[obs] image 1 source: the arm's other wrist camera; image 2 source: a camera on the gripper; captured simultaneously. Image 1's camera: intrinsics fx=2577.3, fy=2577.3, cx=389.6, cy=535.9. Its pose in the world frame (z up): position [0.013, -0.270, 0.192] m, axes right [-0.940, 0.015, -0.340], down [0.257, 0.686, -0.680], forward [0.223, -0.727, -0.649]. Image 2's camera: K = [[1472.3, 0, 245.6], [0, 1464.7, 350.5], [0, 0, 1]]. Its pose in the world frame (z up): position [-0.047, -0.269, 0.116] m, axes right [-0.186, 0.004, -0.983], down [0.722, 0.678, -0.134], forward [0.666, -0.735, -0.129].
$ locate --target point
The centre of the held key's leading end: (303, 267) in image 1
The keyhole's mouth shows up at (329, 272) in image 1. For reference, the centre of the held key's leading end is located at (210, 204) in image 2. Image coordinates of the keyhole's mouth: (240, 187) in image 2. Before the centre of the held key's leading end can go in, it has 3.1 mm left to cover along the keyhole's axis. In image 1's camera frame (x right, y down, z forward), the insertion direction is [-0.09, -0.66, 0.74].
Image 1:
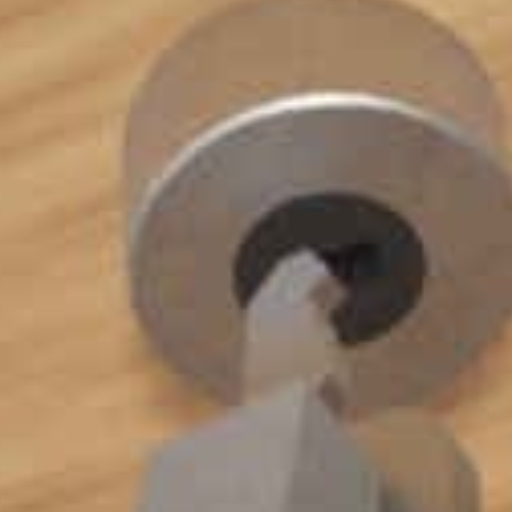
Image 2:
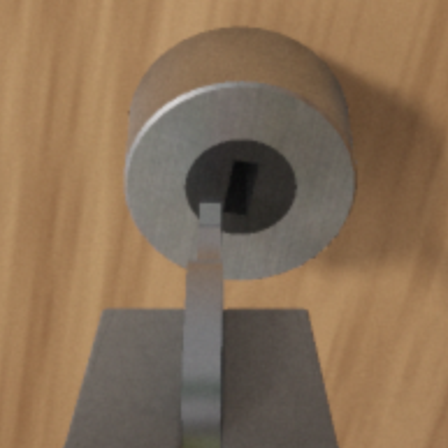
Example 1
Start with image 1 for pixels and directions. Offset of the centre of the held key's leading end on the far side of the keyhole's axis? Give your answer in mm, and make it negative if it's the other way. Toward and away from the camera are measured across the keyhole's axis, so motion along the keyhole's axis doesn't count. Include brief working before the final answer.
Image 1: tip at (303, 267), keyhole at (329, 272)
Image 2: tip at (210, 204), keyhole at (240, 187)
Let g be the gap along the axis, d the offset away from image 1's camera, and s the offset to the right in image 1
s ≈ -1.6 mm
In image 1 it looks -0.5 mm out along the axis: 0.59 g + 0.81 d + 0.01 s = -0.5
In image 2 it looks -3.3 mm across the axis (right is positive): 0.89 d + 0.46 s = -3.3
Solving: g = 3.1 mm, d = -2.9 mm
Answer: -2.9
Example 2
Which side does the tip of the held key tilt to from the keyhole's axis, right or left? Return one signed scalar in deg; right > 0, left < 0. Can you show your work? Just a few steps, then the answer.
Tip at (303, 267)
10 mm back along its center line: (299, 372)
If it were straight, that would be at (314, 367)
The difference has a component of 16.0 px left
At about 16.98 px/mm, that's 16.0 / 16.98 = 0.9 mm
Its back end leans asin(0.9 / 10) = 5° that way, so its tip points right
Answer: 5
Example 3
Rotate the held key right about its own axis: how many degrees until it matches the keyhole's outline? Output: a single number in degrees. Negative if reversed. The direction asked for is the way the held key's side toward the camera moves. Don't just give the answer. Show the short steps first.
Across its tip, its midline runs from (290, 274) to (316, 261)
Matched to the keyhole, that would run from (289, 272) to (317, 263)
So it's rolled about 11° left
Answer: 11
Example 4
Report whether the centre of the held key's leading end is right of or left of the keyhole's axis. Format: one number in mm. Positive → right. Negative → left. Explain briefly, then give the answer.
Tip at (303, 267), keyhole at (329, 272)
Gap along the axis ≈ 3.1 mm
Pushed straight in, it lands at (299, 238)
Its miss has a component of 25.5 px left
Scale that way ≈ 15.86 px/mm
Offset = 25.5 / 15.86 = 1.6 mm
Answer: -1.6
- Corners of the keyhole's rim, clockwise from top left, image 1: (271, 273), (372, 237), (388, 271), (287, 306)
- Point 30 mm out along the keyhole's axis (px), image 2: (245, 355)
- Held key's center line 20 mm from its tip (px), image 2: (207, 329)
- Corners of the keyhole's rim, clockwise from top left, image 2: (233, 159), (259, 163), (247, 215), (222, 211)
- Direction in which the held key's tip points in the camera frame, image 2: [0.00, -0.69, 0.72]
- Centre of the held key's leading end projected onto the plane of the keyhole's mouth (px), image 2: (210, 189)
